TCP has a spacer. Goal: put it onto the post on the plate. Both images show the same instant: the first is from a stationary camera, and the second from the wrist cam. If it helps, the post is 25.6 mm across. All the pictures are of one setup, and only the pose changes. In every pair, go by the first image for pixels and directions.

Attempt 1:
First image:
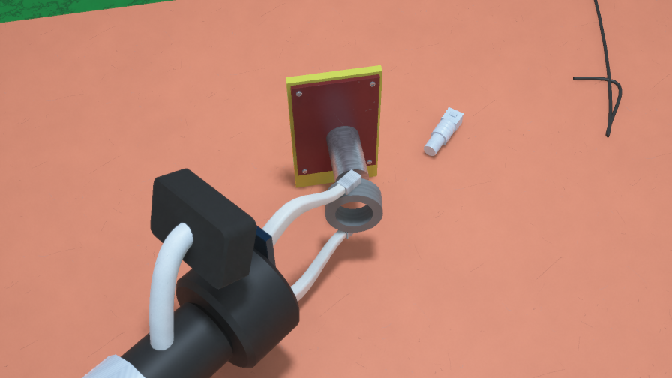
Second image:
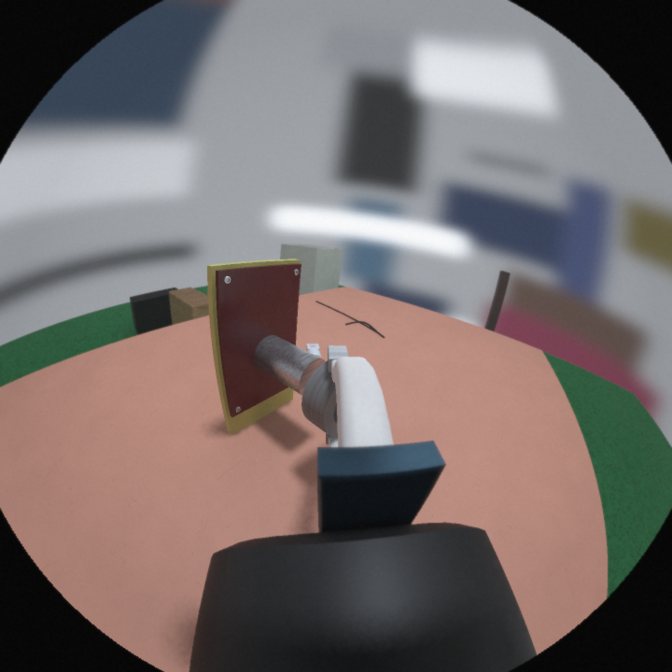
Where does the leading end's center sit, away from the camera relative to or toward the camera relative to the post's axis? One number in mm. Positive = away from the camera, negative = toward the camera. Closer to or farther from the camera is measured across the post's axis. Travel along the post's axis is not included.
+1.1
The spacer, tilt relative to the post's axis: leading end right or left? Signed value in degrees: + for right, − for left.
+7
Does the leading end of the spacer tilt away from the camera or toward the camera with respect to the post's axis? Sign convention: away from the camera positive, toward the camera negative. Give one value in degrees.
+7
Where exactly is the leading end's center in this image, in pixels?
(353, 196)
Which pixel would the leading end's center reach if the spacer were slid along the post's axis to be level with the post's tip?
(349, 181)
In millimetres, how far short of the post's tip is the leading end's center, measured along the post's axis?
14.1 mm

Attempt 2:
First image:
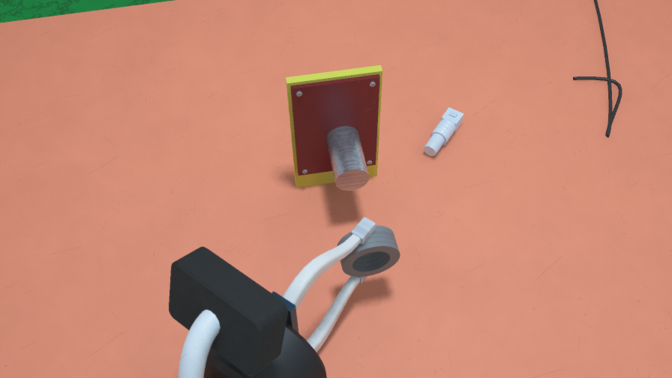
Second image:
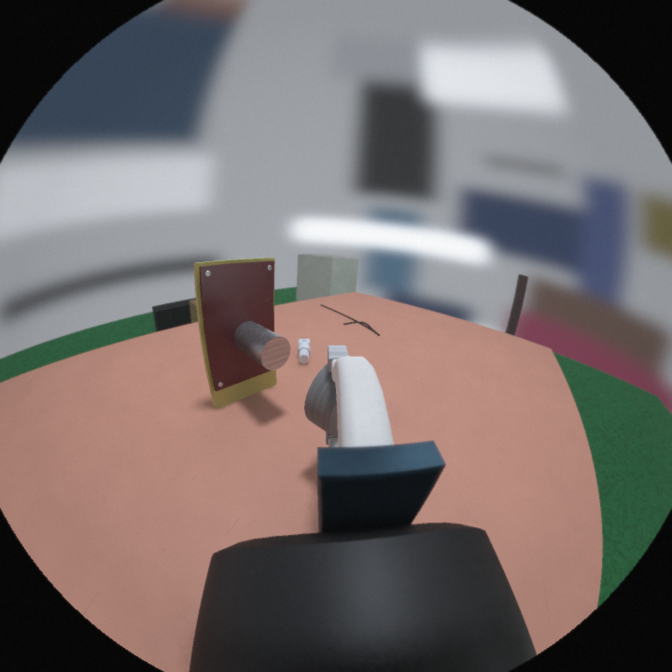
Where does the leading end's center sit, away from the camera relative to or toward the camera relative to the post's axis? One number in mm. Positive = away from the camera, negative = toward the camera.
+3.8
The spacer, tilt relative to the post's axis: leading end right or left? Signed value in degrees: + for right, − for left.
-3
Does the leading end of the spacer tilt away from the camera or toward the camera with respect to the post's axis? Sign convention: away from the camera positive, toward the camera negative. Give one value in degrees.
-3
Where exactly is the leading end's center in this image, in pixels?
(365, 241)
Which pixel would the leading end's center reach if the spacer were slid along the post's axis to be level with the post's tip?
(352, 183)
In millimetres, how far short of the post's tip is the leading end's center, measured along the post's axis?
51.9 mm

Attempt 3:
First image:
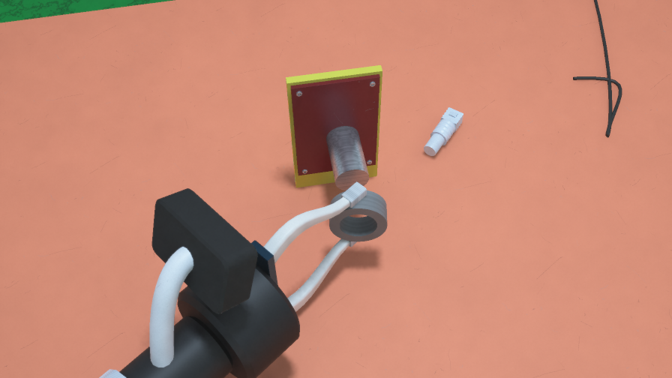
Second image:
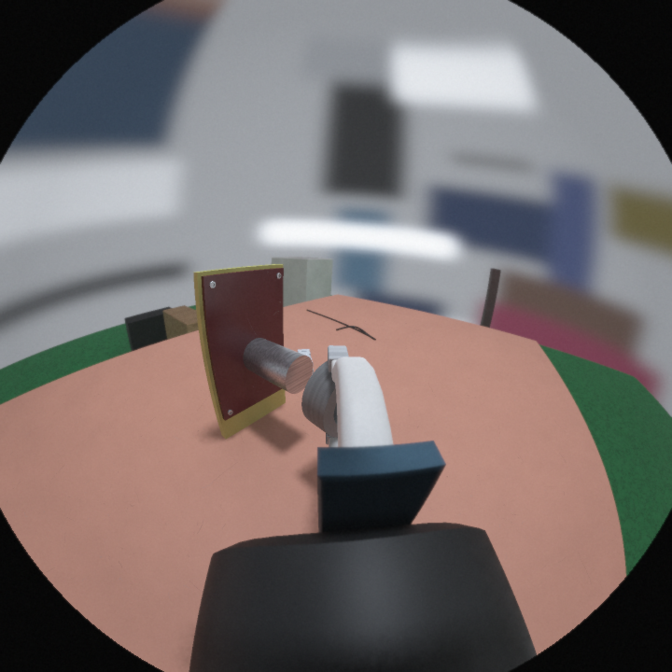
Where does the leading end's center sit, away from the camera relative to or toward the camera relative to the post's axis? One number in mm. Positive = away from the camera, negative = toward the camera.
+2.0
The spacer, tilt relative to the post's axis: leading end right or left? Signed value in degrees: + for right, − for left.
+10
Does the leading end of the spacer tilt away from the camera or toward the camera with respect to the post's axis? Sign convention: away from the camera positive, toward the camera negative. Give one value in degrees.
+3
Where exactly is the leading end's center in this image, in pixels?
(358, 206)
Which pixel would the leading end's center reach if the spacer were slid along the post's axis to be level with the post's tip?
(352, 181)
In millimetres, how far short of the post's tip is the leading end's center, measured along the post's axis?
22.8 mm

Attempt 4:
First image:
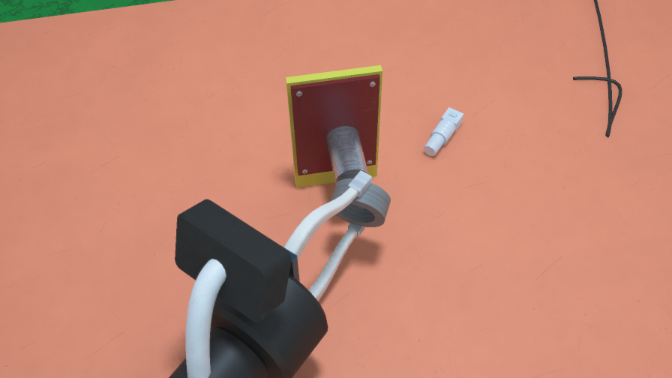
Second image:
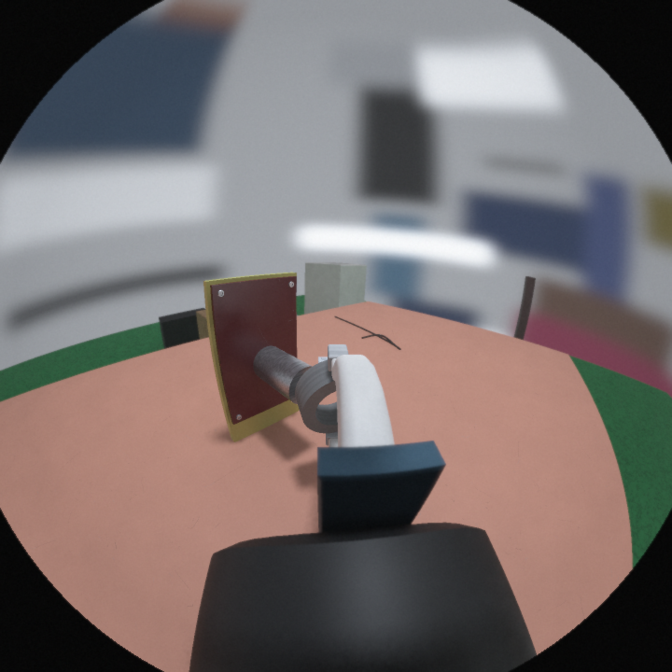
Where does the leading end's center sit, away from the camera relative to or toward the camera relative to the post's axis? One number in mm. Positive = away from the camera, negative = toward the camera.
-3.0
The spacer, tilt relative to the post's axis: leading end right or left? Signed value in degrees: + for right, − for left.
+28
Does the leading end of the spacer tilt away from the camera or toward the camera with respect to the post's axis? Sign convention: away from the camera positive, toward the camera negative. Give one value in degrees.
-6
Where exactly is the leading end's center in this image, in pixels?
(363, 193)
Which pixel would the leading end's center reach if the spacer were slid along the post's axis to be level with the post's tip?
(359, 176)
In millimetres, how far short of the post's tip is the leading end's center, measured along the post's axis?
15.8 mm
